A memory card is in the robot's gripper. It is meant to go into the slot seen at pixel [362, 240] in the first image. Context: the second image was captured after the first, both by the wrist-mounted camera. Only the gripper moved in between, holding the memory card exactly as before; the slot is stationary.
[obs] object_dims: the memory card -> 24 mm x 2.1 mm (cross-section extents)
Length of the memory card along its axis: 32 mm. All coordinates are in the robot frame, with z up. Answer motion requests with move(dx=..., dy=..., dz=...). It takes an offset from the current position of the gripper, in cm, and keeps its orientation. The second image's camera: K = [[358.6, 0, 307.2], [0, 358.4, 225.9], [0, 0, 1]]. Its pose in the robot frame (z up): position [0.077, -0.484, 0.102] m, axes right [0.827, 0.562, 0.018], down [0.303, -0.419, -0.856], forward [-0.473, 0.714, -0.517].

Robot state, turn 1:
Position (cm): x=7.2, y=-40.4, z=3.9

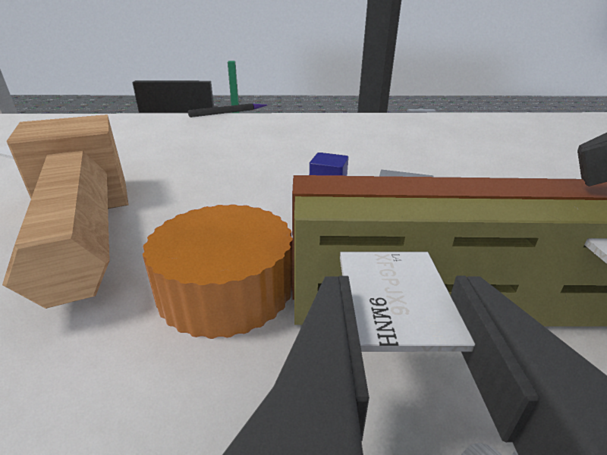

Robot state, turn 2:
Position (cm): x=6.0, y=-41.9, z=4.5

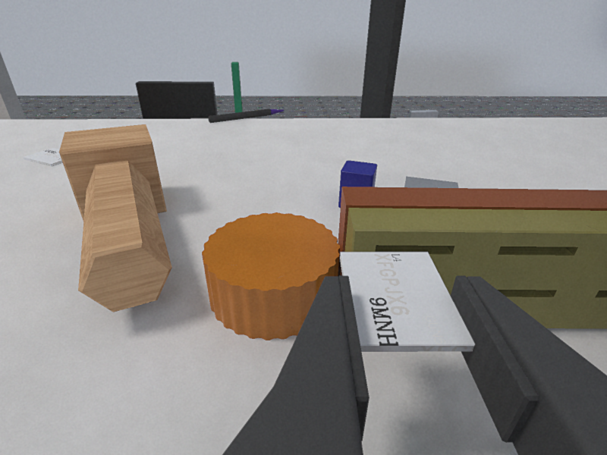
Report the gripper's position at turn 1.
x=7.2, y=-40.4, z=3.9
